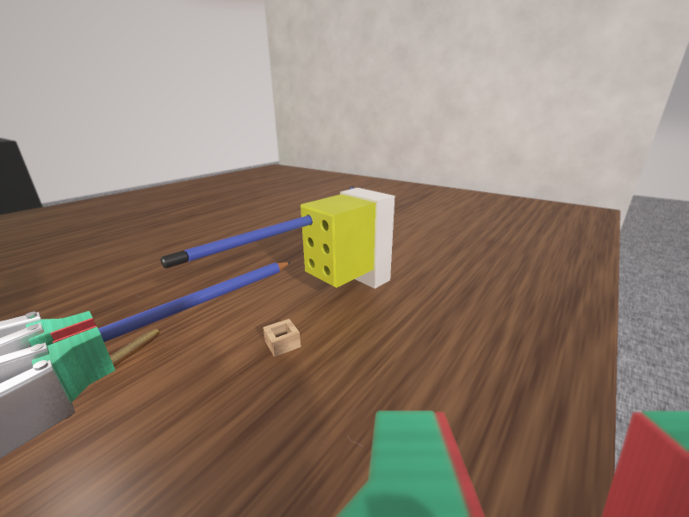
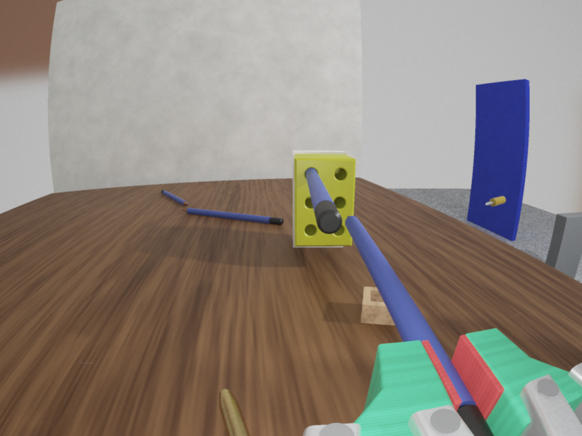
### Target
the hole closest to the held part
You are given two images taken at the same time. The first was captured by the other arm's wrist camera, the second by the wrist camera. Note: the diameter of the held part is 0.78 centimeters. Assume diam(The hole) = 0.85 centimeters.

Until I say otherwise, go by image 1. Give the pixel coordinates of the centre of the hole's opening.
(325, 249)

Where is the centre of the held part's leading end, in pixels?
(290, 262)

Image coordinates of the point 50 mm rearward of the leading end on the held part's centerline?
(227, 286)

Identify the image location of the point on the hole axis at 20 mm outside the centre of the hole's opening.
(305, 256)

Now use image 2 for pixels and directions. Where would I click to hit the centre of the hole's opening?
(339, 203)

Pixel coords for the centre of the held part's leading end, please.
(348, 216)

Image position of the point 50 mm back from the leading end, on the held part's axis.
(367, 248)

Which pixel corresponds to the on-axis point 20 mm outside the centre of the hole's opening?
(344, 210)

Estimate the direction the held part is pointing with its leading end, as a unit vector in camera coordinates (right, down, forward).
[0.00, -0.28, 0.96]

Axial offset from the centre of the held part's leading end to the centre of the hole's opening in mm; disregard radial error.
34.4 mm

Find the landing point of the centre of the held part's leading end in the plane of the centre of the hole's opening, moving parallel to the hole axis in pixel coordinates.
(339, 203)

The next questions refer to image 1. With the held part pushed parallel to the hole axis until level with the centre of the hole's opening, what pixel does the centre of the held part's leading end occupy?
(325, 249)

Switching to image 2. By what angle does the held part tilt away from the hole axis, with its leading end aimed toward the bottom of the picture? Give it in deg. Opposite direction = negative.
-0.4
